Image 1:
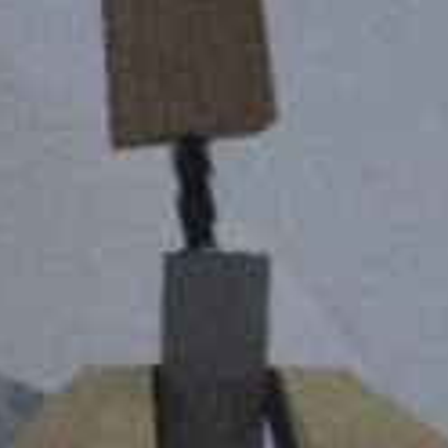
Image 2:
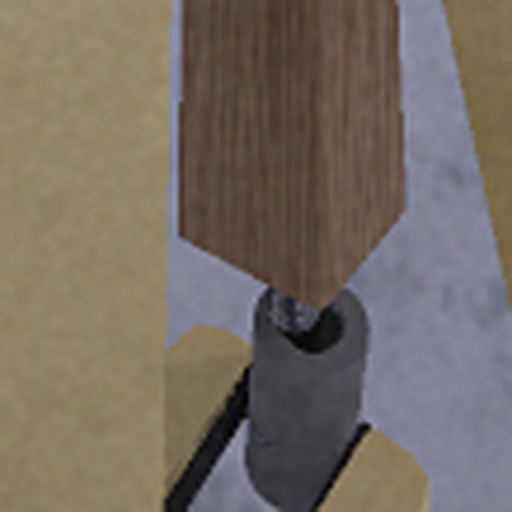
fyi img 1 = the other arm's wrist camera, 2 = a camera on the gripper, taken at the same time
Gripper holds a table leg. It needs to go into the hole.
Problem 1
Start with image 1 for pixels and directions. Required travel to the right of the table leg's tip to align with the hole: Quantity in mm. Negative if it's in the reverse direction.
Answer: +2.1
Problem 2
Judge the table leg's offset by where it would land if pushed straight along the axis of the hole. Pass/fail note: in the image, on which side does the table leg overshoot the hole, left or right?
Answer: Left
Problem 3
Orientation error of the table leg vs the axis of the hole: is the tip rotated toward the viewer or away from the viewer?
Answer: toward
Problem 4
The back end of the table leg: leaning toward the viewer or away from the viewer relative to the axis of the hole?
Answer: away
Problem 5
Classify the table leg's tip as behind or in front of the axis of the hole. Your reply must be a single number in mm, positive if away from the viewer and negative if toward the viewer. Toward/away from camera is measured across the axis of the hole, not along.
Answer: -0.7
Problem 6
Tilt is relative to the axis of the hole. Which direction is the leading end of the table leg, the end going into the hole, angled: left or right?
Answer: right
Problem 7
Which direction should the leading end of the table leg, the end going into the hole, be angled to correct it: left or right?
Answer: left
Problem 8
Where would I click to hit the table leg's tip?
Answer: (200, 250)
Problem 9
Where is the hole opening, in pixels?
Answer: (216, 254)
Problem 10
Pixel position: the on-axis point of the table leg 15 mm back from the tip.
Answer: (189, 131)
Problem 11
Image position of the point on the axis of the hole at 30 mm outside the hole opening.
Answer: (222, 11)
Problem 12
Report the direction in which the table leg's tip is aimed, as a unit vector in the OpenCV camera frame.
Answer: [0.10, 0.99, 0.09]
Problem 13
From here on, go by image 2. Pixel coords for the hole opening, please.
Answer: (311, 322)
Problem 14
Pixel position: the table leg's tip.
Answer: (294, 313)
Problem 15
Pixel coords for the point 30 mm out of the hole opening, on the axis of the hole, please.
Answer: (328, 140)
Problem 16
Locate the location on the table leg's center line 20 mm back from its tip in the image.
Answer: (292, 181)
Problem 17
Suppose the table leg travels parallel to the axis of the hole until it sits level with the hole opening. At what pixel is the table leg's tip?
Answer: (294, 316)
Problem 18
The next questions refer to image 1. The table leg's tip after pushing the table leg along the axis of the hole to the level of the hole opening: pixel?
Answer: (200, 254)
